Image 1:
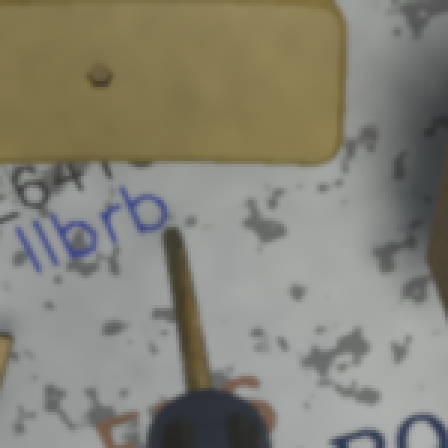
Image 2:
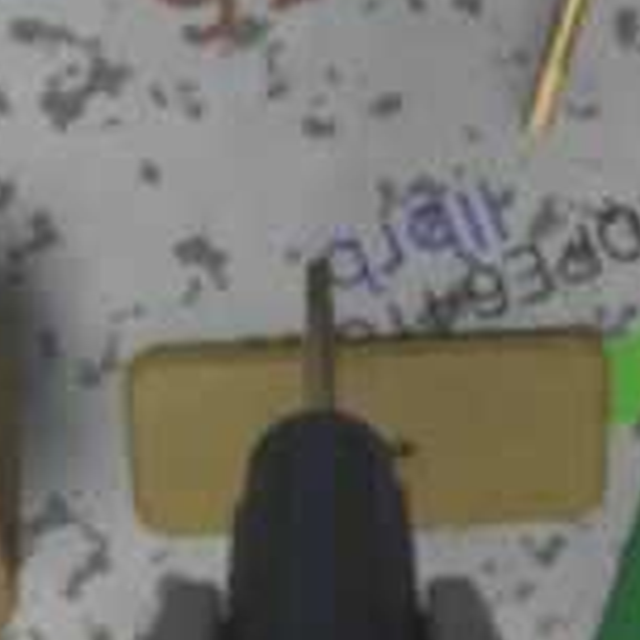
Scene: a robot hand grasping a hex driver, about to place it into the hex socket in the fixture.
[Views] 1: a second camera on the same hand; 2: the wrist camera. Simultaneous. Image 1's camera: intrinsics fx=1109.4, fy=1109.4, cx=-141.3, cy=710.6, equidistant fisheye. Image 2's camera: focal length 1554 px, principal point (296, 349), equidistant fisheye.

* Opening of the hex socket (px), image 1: (99, 76)
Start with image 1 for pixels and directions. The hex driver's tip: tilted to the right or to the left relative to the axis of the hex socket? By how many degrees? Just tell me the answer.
1° left
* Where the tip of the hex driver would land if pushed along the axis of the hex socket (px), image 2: (318, 266)
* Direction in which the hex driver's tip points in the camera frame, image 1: [0.17, -0.71, 0.68]
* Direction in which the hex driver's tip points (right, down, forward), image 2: [0.01, -0.35, 0.94]
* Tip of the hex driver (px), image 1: (172, 235)
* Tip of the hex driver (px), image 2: (318, 268)
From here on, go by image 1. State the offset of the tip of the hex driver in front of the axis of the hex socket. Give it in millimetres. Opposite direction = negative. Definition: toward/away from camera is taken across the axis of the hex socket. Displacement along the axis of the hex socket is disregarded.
-31.8
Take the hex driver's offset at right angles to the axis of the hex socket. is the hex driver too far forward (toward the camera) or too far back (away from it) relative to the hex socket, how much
too far back, 31.8 mm
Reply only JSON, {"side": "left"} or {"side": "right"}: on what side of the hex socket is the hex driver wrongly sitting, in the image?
{"side": "right"}
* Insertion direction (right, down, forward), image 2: [0.00, -0.33, 0.94]
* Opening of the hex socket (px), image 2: (402, 447)
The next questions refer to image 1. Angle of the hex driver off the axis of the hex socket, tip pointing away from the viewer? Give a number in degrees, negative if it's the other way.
1
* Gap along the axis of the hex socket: 1.1 mm
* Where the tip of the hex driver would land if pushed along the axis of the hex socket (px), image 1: (172, 233)
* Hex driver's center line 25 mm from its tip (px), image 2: (319, 323)
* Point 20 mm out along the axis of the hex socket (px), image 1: (101, 105)
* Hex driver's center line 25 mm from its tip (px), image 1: (182, 288)
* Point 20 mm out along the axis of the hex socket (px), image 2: (410, 500)
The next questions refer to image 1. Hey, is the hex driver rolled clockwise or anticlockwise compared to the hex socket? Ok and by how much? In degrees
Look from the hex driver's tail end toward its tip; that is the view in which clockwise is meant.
Hard to tell from this view: somewhere between 6° clockwise and 26° anticlockwise. A closer look or another angle would help.
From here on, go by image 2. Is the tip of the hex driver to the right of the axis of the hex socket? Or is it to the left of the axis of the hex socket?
Left
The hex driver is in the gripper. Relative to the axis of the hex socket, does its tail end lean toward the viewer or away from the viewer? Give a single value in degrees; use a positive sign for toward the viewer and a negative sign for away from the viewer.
-1
